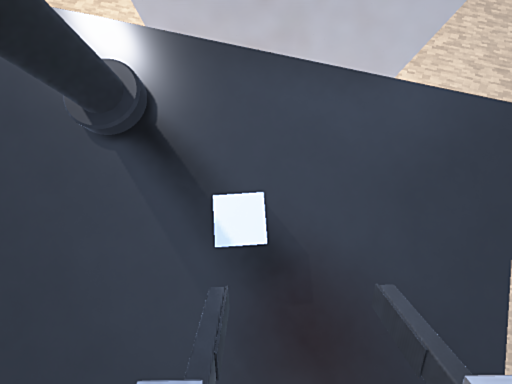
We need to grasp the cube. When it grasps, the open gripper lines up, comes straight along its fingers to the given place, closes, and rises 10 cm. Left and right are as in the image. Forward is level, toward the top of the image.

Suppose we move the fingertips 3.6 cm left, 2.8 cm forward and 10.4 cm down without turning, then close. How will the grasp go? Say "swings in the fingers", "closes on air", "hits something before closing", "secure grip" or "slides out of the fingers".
secure grip

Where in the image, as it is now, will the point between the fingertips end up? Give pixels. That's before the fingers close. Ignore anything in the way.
(240, 230)

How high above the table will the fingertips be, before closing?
4.6 cm
